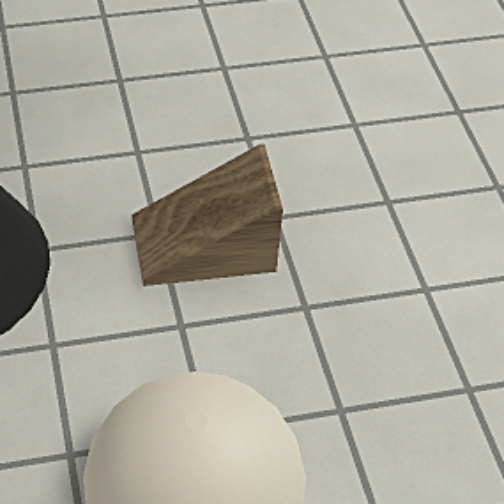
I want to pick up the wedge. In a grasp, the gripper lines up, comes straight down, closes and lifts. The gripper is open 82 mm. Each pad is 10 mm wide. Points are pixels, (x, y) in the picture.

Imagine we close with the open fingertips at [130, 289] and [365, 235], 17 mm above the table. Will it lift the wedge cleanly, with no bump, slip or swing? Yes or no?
No
